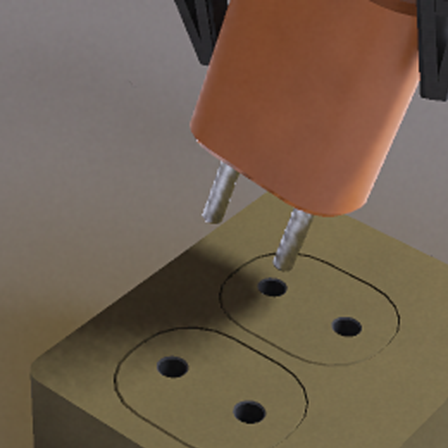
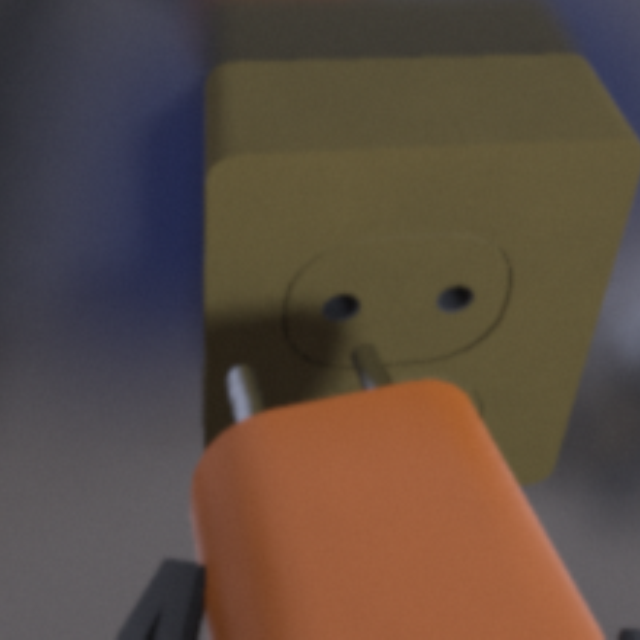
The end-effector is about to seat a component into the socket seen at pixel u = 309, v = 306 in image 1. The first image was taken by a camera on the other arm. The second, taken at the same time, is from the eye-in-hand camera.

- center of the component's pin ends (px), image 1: [246, 242]
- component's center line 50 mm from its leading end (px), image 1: [331, 20]
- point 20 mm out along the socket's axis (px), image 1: [320, 229]
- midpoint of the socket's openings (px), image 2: [399, 303]
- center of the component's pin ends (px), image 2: [303, 364]
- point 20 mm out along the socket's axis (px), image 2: [426, 417]
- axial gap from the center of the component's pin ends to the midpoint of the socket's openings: 9 mm
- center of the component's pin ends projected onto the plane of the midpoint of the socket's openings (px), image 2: [297, 316]
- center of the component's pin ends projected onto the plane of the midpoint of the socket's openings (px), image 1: [242, 275]
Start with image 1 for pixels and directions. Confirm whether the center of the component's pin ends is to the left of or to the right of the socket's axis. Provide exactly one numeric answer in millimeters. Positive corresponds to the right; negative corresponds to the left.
-15
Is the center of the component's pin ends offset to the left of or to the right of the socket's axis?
left
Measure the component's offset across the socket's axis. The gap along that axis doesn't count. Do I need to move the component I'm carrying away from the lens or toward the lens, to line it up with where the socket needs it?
I need to move it toward the lens.
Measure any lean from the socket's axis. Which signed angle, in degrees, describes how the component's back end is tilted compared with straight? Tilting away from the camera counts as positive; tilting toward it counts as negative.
+7°
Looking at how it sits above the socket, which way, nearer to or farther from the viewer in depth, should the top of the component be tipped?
Toward the viewer
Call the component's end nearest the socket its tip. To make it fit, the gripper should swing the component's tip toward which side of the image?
Right
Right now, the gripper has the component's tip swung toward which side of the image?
Left
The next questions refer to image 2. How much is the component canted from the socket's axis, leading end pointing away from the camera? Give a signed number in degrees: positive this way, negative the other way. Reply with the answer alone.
+11
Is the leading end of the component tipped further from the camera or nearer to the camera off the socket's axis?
further
